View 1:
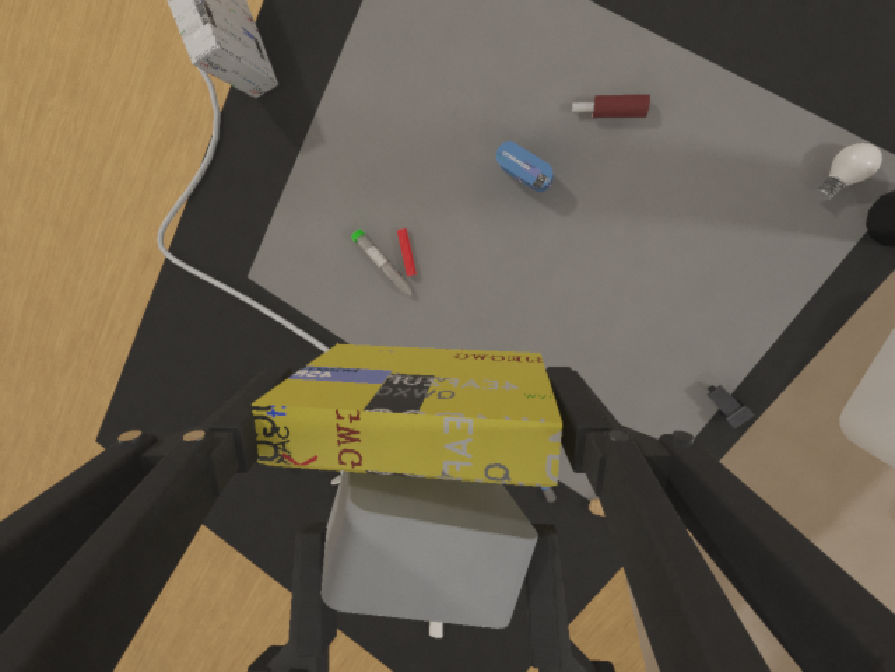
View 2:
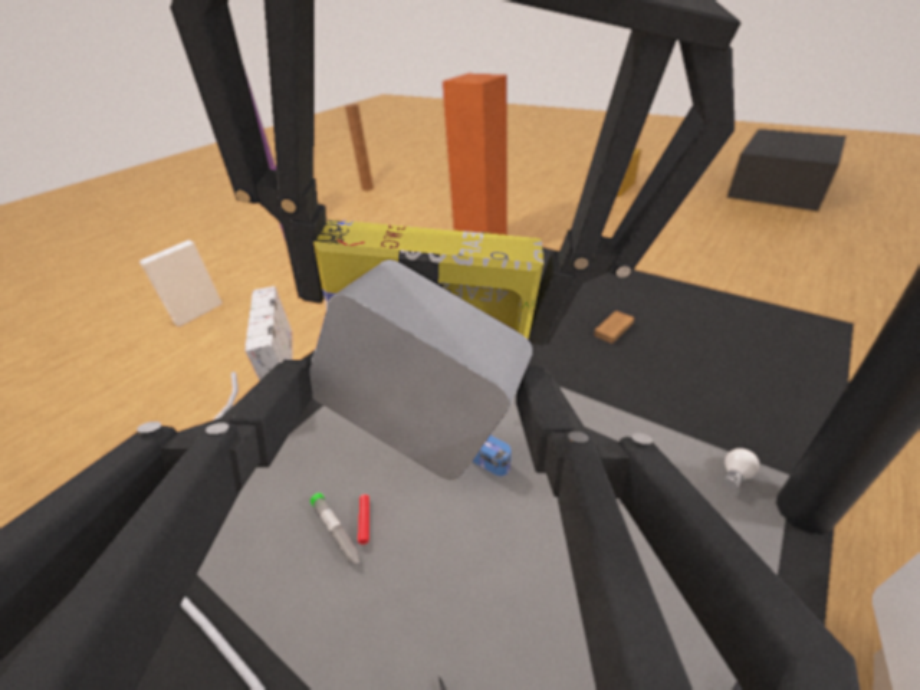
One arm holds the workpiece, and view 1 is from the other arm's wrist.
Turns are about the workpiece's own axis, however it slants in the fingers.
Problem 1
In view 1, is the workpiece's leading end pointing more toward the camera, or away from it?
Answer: Toward
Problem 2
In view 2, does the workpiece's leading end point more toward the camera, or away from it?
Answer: Away
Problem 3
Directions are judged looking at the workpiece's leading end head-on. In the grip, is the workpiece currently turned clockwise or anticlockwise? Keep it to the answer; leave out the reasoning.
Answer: Anticlockwise
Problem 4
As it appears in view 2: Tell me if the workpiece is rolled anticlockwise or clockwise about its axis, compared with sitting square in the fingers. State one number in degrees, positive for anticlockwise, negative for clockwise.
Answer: -21.6
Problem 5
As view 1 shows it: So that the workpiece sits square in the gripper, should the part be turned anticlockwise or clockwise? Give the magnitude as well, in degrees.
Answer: Clockwise, 21.6°
